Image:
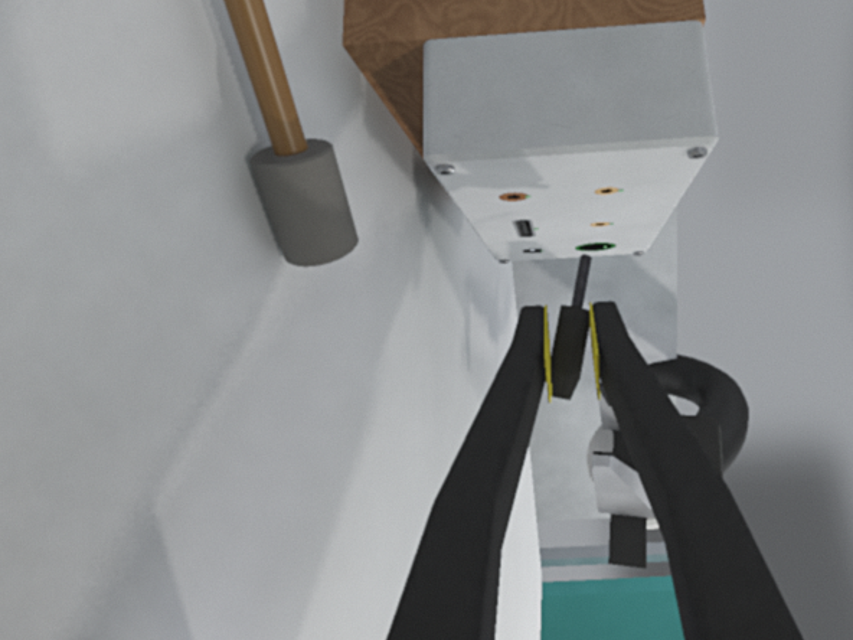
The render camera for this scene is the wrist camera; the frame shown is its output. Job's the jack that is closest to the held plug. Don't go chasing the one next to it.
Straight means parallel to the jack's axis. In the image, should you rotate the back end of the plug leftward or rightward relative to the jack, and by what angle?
Rightward, 14°
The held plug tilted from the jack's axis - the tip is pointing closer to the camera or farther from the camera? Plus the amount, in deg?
Farther, 2°
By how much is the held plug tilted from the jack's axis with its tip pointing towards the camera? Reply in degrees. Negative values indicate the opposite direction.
-2
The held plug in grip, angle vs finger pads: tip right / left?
Right
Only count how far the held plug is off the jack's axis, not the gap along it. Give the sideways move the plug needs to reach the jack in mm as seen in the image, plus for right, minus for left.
+8.3 mm
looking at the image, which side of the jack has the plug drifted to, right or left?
left
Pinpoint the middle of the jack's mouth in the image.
[606, 191]
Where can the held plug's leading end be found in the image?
[586, 255]
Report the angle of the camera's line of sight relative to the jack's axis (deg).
72°
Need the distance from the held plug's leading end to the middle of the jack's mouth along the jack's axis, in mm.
22.1 mm
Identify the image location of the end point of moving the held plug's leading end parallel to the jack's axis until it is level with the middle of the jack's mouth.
[581, 191]
